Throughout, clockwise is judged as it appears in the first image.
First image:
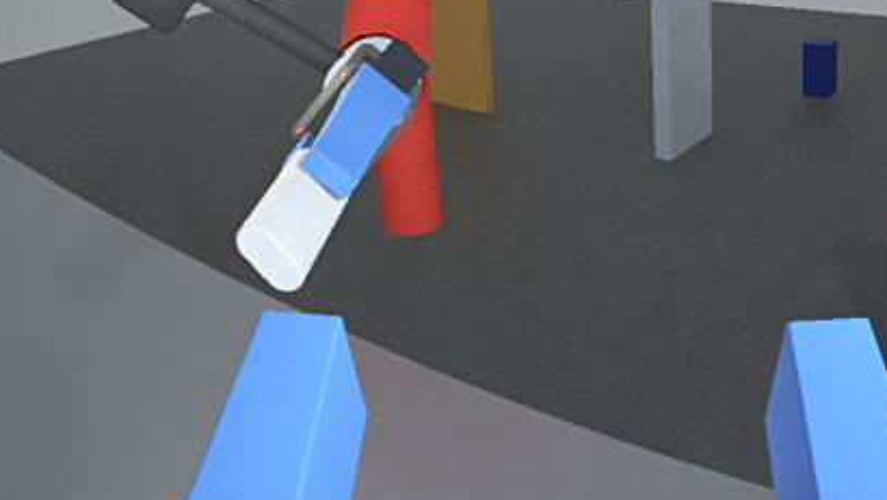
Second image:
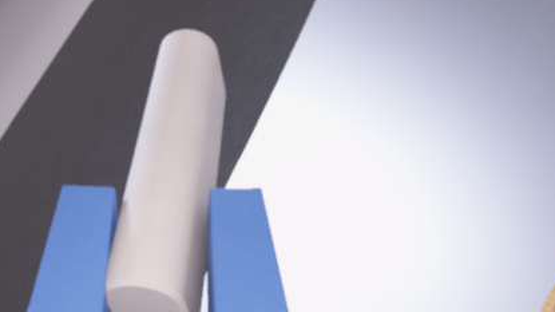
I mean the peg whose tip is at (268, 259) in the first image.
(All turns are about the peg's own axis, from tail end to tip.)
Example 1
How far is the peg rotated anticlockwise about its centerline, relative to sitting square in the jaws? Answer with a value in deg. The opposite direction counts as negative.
-11

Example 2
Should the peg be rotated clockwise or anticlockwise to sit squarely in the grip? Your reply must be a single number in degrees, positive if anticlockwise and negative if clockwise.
11
